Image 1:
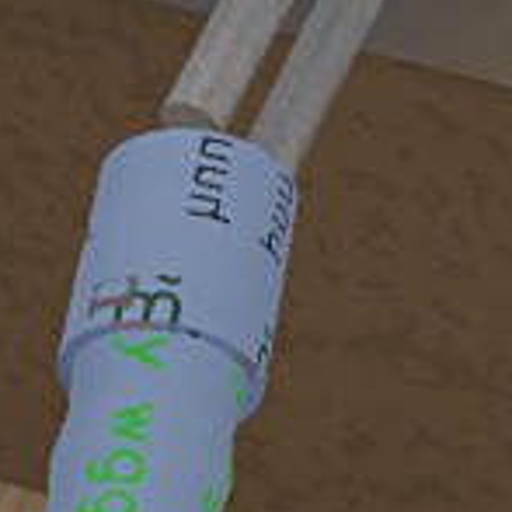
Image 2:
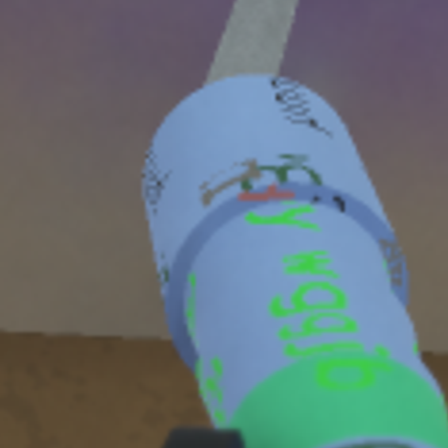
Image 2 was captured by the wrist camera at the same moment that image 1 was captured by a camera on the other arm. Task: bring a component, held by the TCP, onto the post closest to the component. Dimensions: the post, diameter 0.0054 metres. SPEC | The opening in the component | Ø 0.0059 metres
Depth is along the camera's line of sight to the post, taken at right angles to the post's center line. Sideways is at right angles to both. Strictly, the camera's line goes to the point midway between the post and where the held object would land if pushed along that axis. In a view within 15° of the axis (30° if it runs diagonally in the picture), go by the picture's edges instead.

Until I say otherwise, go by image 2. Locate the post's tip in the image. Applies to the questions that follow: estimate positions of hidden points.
[220, 146]
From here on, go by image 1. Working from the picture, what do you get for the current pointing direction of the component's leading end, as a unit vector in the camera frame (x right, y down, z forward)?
[0.03, -0.70, 0.71]
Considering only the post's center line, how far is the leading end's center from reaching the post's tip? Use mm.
5.3 mm
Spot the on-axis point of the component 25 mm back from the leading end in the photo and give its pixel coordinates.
[144, 454]
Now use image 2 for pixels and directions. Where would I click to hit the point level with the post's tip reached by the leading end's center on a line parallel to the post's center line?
[259, 154]
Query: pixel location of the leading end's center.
[251, 182]
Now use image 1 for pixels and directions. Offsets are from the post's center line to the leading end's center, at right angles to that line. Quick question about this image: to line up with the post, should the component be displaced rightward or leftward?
It should be displaced leftward.
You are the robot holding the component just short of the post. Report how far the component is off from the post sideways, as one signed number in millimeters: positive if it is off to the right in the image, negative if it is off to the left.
+2.9 mm
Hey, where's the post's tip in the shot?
[191, 124]
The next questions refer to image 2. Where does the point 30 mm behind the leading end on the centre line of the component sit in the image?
[317, 395]
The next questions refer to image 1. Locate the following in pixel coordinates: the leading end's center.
[199, 186]
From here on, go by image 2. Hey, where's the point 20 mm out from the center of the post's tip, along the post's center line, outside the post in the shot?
[182, 264]
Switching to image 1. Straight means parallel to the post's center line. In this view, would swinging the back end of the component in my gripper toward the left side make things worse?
No
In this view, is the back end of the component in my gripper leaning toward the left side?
No
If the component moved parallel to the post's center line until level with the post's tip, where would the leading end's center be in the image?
[225, 136]
